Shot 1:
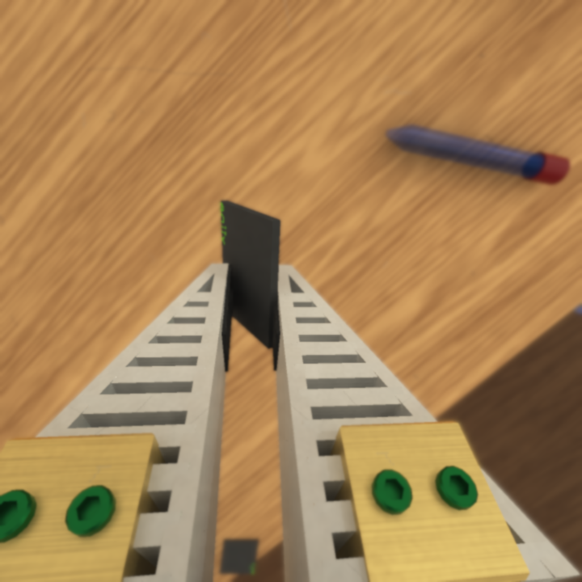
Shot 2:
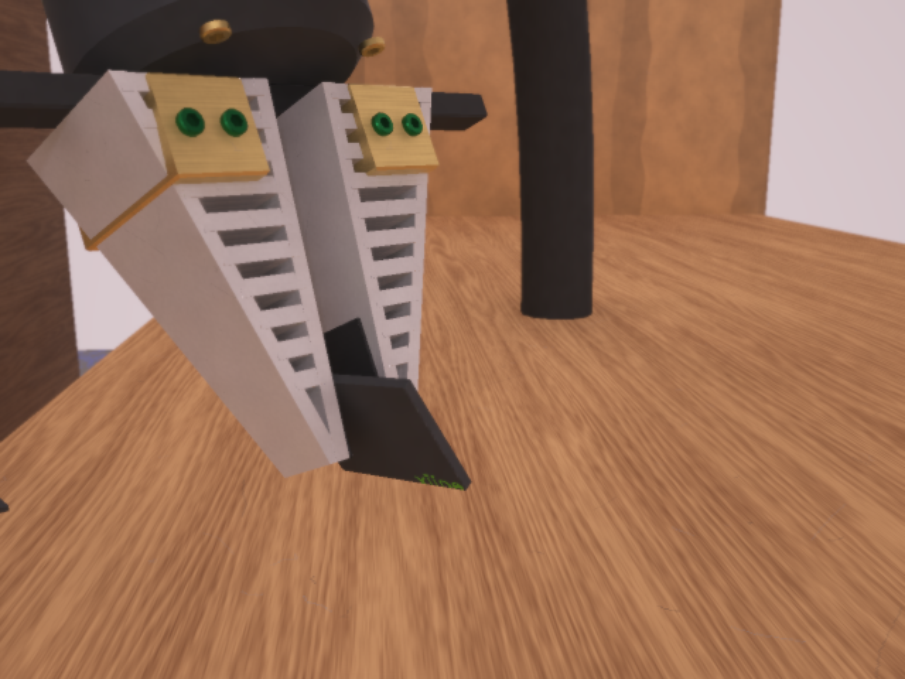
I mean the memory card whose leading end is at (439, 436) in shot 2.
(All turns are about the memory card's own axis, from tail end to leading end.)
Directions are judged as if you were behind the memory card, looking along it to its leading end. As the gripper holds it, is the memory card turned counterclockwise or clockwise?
clockwise
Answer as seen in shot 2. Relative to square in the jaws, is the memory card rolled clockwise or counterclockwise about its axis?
counterclockwise
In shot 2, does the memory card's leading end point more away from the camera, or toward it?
toward
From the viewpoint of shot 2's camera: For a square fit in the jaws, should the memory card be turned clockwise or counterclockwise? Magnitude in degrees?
31 degrees clockwise
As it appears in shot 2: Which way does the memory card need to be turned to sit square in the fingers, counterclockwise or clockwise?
clockwise
